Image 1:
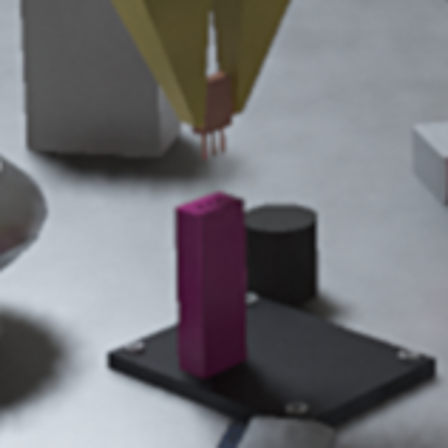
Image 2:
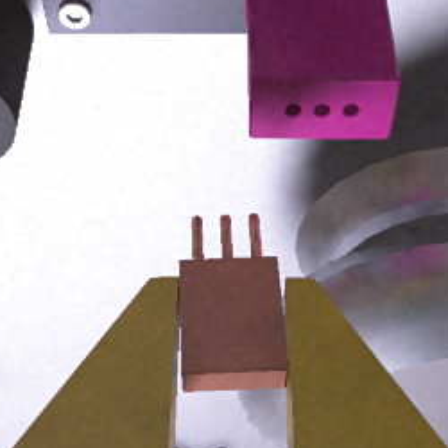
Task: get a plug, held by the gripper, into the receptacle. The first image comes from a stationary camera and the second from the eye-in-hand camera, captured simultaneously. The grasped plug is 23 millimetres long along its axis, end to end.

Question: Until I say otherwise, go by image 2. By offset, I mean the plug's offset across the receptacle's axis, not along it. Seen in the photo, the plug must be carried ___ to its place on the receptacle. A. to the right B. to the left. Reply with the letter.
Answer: A
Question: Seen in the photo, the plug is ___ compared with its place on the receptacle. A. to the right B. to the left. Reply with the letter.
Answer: B
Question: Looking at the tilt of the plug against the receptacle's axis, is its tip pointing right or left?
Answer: Left
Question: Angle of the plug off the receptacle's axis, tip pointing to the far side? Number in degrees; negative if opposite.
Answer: 0
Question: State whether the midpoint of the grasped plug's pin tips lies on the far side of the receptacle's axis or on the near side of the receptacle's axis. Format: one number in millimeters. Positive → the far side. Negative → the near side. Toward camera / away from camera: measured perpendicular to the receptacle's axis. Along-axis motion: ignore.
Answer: +9.1
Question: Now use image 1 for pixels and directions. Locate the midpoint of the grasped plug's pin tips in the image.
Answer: [214, 155]
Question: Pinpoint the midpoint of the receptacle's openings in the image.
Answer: [209, 202]
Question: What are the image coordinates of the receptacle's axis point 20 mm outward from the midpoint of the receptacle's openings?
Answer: [207, 133]
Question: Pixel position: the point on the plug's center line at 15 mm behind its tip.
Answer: [211, 104]
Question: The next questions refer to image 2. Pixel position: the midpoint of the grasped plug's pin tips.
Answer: [225, 217]
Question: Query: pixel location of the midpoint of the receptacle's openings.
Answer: [322, 111]
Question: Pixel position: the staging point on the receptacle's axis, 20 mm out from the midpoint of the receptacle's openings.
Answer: [334, 244]
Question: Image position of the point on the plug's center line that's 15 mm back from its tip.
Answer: [231, 321]
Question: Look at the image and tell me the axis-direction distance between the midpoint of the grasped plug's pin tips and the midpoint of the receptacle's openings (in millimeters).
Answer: 8.5
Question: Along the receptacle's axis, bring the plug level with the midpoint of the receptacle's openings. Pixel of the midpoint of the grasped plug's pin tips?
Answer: [224, 165]
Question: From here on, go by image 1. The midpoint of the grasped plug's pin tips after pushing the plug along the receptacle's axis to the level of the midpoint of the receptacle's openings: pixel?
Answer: [214, 183]
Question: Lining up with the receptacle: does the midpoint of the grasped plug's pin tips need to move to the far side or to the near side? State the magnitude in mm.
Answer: 15.3 mm to the near side
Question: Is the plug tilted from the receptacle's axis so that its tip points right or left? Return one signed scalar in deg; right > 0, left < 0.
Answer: +2
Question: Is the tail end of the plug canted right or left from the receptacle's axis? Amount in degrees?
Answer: 2° left
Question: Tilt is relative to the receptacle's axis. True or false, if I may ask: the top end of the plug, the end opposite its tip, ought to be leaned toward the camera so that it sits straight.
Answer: False
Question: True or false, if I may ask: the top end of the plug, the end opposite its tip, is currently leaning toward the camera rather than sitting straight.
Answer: True
